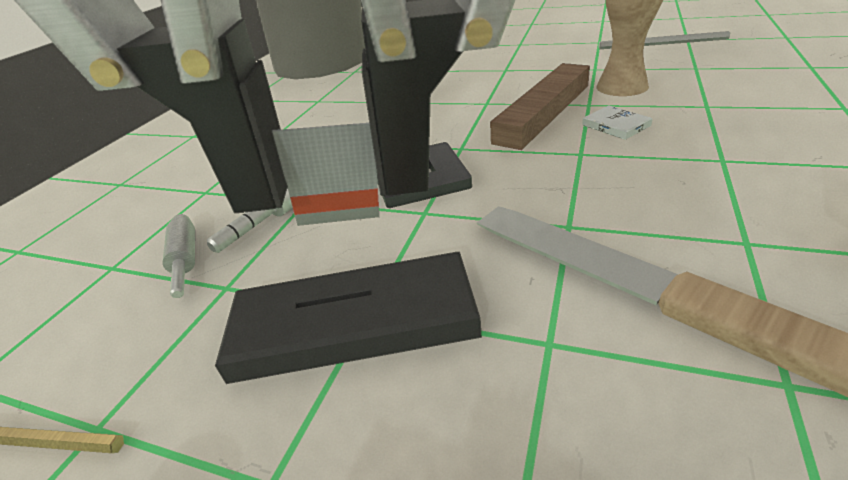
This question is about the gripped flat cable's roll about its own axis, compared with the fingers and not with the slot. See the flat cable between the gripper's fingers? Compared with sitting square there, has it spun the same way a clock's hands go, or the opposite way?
It has spun the opposite way to a clock's hands, by 3°.
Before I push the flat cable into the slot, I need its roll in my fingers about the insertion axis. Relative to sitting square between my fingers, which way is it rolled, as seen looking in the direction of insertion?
Counterclockwise
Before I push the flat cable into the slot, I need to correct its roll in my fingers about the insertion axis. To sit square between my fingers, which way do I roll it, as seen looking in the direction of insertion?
Clockwise
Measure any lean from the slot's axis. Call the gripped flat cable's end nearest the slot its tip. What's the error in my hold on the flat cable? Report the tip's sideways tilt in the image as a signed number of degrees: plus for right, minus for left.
-4°
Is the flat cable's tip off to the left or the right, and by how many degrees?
The left, 4°
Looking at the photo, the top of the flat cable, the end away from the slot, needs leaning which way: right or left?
left
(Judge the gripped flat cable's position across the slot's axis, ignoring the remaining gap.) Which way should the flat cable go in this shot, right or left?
It should go left.
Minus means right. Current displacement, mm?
-7.4 mm
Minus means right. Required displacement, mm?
7.4 mm
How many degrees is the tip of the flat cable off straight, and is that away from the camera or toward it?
15°, away from the camera
